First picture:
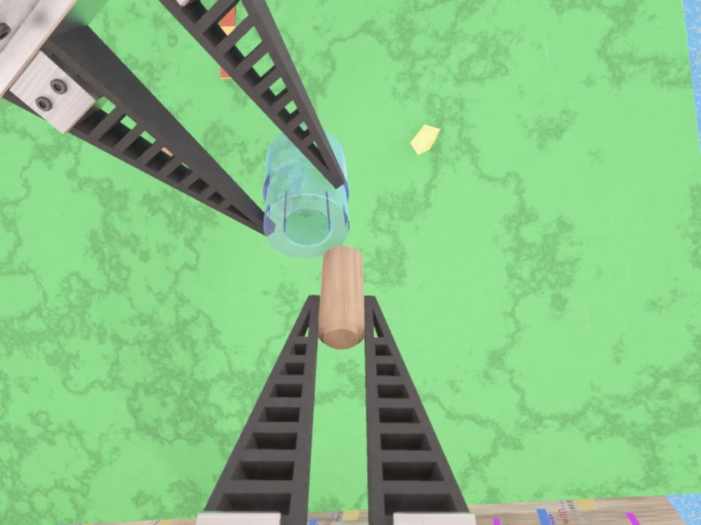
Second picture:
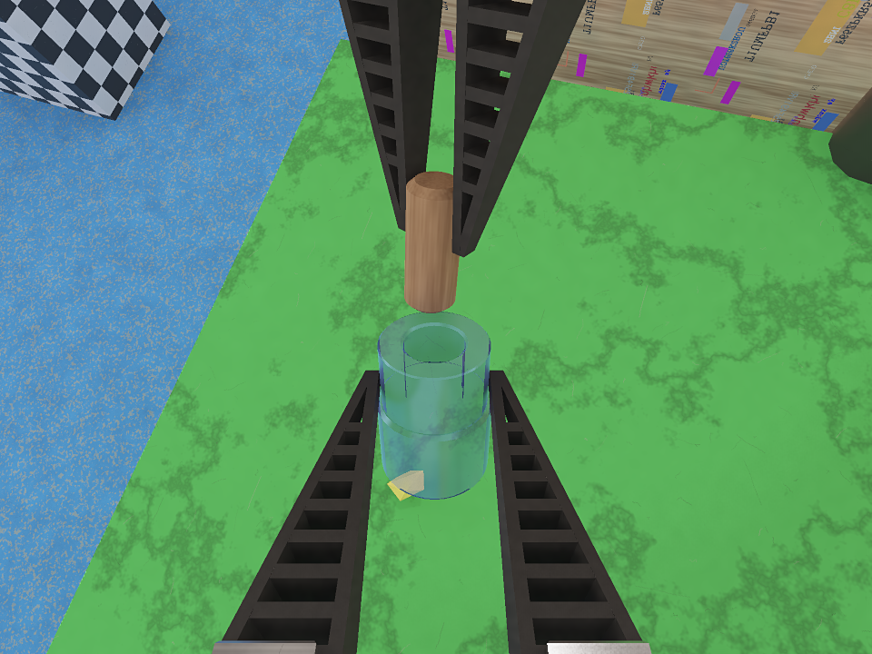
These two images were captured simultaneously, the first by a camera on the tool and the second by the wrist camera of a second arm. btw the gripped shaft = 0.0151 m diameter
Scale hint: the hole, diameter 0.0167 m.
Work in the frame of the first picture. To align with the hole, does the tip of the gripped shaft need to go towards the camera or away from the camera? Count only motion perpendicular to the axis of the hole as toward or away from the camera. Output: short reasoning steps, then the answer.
The first picture: tip at (342, 256), hole at (307, 229)
The second picture: tip at (429, 302), hole at (434, 341)
Let g be the gap along the axis, d the offset away from the first picture's camera, and s the offset to the right in the first picture
s ≈ 12.4 mm
In the first picture it looks 10.5 mm out along the axis: 0.65 g + 0.76 d - 0.05 s = 10.5
In the second picture it looks -1.3 mm across the axis (right is positive): 0.61 d - 0.79 s = -1.3
Solving: g = 0.8 mm, d = 13.9 mm
Final answer: Towards
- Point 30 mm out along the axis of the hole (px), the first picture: (308, 293)
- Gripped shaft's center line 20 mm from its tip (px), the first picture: (341, 296)
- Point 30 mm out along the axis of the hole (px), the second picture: (433, 238)
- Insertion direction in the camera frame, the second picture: [0.00, 0.82, 0.57]
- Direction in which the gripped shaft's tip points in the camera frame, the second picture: [-0.06, 0.78, 0.62]
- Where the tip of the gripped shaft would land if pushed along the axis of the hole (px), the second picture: (429, 303)
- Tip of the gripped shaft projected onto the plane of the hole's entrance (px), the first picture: (342, 255)
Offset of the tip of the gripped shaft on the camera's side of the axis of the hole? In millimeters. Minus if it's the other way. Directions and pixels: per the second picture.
-18.7
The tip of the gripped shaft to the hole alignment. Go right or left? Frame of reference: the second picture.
Right
